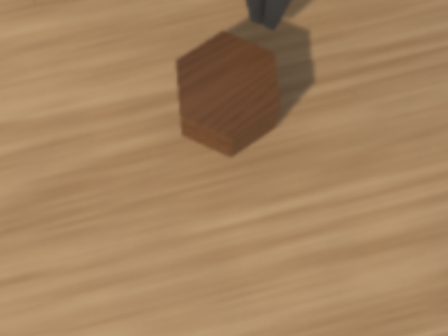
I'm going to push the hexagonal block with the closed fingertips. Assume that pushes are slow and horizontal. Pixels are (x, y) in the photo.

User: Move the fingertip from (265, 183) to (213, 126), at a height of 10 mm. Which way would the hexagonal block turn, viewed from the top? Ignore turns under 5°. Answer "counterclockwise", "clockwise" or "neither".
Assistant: clockwise
